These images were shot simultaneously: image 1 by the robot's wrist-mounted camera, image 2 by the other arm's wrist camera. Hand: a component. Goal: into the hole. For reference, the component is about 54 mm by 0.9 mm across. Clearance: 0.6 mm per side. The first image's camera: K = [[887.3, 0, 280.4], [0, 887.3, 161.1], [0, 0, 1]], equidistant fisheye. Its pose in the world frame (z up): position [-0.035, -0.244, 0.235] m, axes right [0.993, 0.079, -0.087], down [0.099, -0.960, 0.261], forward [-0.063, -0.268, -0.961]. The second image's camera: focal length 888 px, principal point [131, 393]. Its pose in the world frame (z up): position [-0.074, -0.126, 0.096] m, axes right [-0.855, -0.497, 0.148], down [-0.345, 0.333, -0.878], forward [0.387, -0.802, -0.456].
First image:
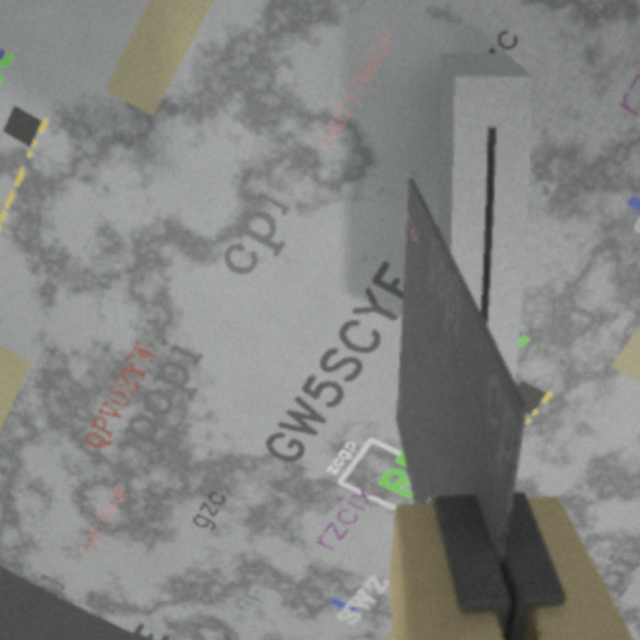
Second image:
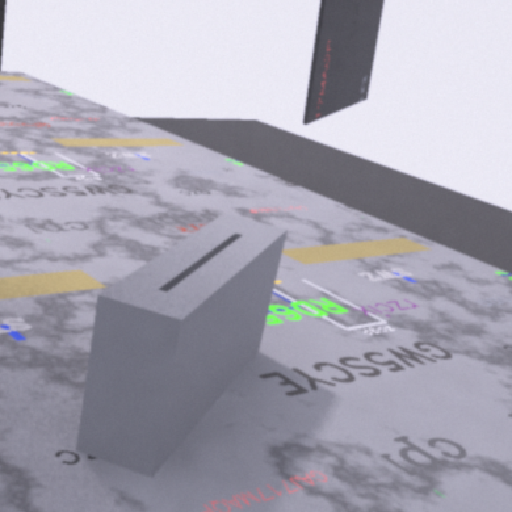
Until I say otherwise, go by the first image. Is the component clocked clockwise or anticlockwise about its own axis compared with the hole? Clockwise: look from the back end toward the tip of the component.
Clockwise
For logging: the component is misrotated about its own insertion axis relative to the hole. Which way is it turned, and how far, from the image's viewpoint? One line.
clockwise 2 degrees
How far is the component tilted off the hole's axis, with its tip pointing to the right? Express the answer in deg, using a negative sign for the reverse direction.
-5
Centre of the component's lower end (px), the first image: [404, 305]
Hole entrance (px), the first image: [488, 237]
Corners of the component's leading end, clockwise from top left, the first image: [408, 184], [412, 184], [400, 413], [396, 413]
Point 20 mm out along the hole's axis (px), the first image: [500, 267]
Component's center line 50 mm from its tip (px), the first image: [446, 439]
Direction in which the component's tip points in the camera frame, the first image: [0.00, -0.26, 0.97]
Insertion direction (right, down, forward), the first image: [0.09, -0.26, 0.96]
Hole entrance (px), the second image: [204, 259]
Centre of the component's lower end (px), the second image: [338, 110]
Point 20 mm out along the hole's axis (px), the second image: [221, 176]
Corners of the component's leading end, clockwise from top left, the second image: [304, 123], [362, 99], [365, 100], [308, 124]
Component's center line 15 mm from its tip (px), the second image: [350, 34]
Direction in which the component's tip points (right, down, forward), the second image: [-0.07, 0.90, 0.43]
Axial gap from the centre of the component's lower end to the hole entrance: 39.2 mm
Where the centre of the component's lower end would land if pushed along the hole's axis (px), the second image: [295, 284]
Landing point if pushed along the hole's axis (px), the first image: [397, 239]
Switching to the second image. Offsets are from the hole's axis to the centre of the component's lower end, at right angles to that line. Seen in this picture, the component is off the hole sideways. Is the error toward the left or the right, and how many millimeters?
Toward the right, 21.9 mm
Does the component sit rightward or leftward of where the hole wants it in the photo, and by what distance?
Rightward, 21.9 mm
